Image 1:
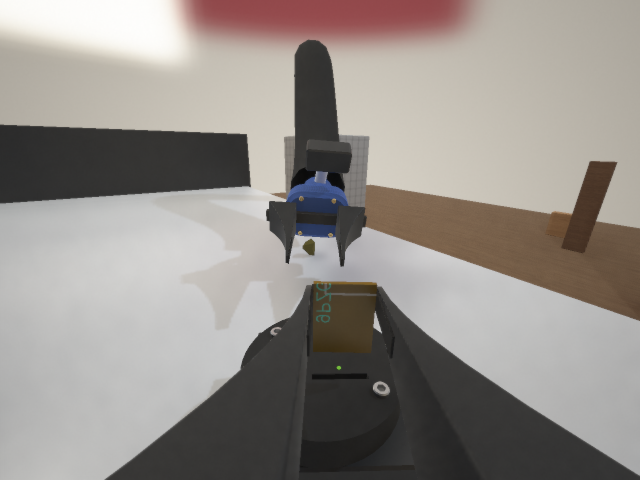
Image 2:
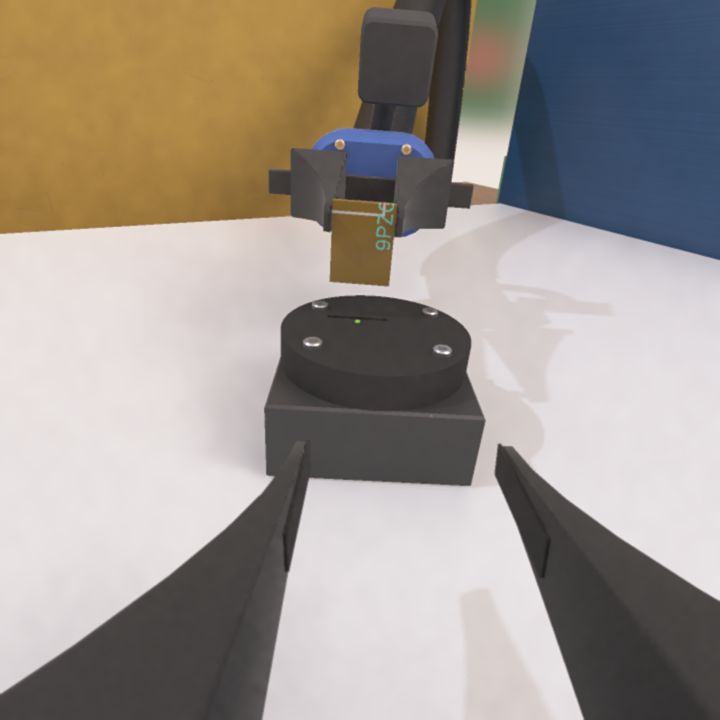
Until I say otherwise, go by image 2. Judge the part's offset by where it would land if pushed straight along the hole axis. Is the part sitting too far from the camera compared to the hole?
Yes

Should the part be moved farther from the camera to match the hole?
No

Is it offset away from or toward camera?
Away

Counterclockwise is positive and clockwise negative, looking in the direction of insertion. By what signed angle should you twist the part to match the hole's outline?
+3°
